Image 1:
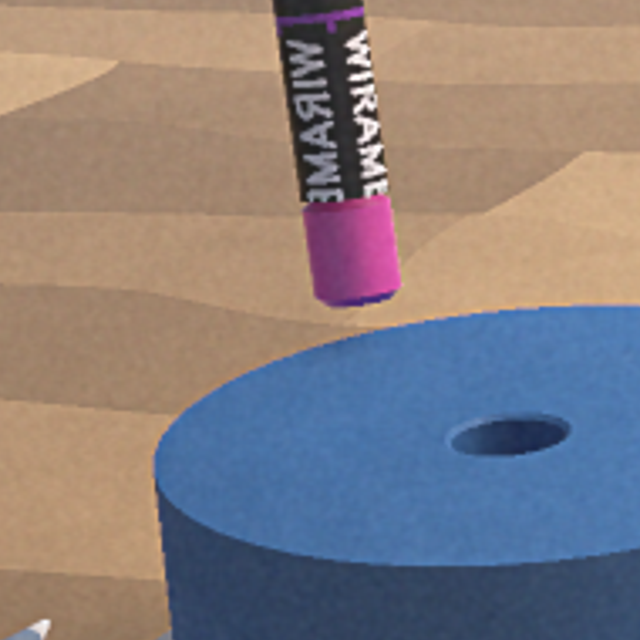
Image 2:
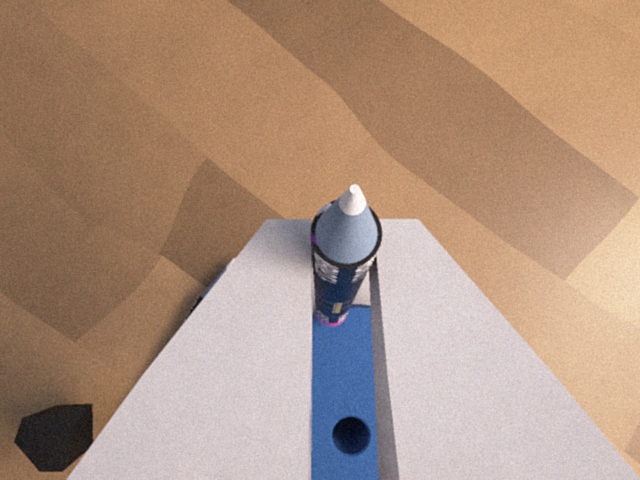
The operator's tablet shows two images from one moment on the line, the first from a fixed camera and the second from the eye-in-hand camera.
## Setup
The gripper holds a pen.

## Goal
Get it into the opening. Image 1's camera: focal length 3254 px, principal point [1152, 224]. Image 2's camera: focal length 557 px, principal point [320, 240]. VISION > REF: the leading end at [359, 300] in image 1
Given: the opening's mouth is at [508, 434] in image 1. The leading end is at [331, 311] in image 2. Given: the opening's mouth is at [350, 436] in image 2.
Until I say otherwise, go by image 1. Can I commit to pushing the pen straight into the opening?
Not yet. Swing the pen's tail end 3 degrees right and 9 degrees toward the camera, pivoting on its leading end. Move the pen 12 mm right and 32 mm toward the camera. Then guide it straight in.

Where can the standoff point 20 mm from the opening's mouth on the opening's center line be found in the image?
[491, 217]

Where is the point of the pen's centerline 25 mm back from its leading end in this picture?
[323, 43]

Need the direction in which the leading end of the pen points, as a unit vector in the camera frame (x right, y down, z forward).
[0.10, 0.98, 0.17]

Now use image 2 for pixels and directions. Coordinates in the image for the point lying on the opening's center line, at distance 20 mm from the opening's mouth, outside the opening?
[356, 459]

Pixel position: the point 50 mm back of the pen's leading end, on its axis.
[336, 282]

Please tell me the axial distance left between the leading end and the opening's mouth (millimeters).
3 mm

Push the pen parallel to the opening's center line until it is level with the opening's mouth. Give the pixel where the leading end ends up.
[330, 310]

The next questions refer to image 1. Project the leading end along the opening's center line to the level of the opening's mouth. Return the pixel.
[362, 332]
